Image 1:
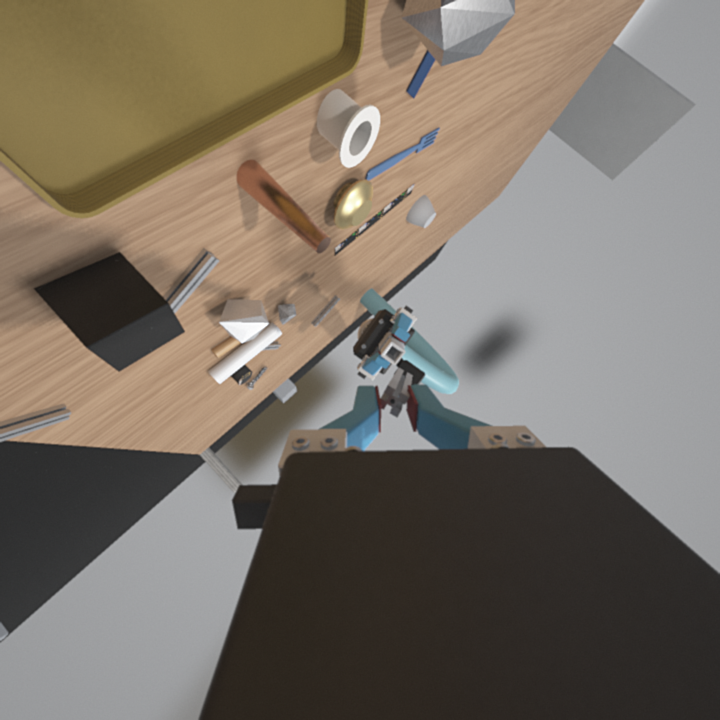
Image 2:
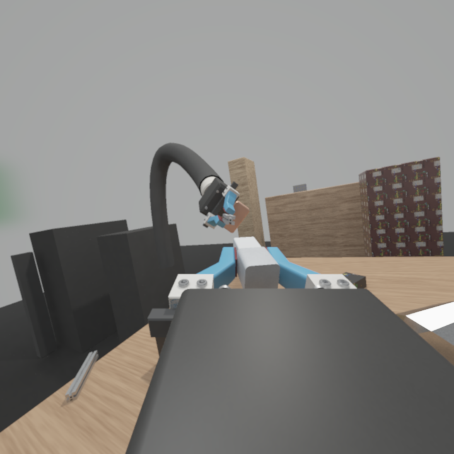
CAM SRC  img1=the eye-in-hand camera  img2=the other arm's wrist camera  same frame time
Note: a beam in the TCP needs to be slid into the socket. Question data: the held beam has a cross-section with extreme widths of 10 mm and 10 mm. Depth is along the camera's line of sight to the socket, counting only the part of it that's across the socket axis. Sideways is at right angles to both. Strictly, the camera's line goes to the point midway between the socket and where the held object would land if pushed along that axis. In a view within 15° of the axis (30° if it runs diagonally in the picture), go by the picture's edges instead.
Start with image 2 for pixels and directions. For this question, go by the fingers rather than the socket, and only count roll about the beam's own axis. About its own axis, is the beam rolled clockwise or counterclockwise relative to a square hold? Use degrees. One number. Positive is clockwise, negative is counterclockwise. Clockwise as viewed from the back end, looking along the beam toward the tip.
29
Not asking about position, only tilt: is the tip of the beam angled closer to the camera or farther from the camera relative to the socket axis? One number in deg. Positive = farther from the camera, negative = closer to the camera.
-13
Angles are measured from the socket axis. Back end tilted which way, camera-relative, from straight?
Away from the camera.
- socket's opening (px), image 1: x=393, y=353
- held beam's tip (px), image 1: x=401, y=378
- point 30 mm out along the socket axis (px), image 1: x=395, y=362
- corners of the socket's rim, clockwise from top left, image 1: x=392, y=345, x=401, y=352, x=394, y=361, x=384, y=355
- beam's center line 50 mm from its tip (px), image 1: x=396, y=392
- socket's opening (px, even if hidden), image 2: x=243, y=247
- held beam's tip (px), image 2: x=230, y=220
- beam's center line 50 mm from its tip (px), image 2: x=227, y=218
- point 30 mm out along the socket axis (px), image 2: x=236, y=233
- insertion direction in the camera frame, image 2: [0.15, 0.32, -0.94]
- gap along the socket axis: 70.8 mm
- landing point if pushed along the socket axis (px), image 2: x=245, y=246
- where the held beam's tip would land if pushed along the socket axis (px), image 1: x=394, y=352
